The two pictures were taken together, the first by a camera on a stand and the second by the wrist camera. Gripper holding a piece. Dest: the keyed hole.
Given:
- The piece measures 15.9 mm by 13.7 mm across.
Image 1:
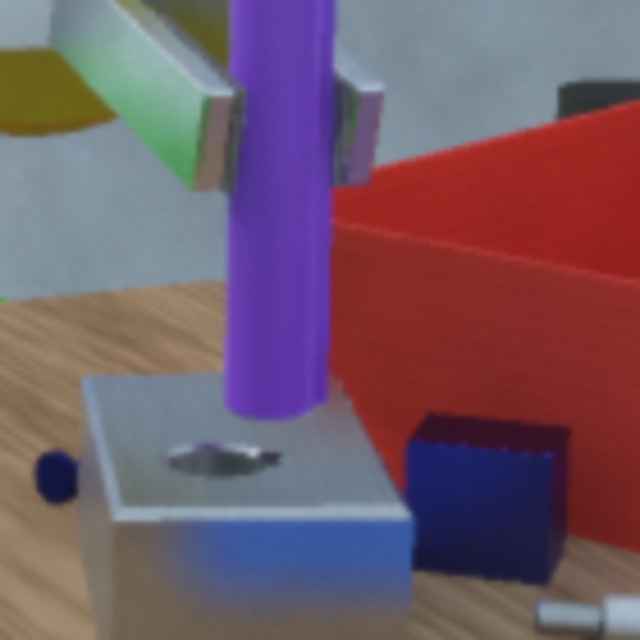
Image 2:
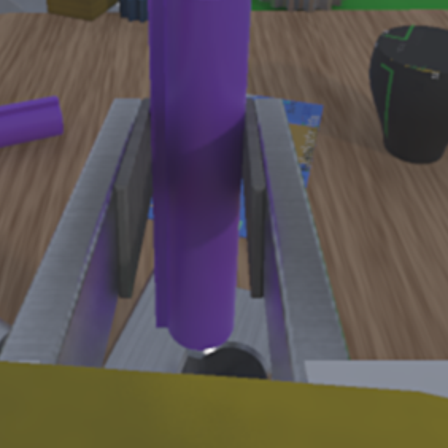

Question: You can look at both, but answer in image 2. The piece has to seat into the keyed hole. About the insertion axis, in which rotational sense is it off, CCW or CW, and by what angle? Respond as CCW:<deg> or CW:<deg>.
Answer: CCW:18
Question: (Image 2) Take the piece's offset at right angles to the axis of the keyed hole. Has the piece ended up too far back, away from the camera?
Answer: Yes
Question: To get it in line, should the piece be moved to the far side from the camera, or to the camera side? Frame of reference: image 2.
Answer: To the camera side, 5 mm.
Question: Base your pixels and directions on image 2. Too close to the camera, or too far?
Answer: Too far.
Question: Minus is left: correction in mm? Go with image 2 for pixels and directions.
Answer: 6 mm
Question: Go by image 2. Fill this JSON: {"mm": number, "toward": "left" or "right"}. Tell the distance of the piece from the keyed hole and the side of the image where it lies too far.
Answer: {"mm": 6, "toward": "left"}
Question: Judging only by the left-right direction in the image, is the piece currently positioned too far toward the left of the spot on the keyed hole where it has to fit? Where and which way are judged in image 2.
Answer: Yes
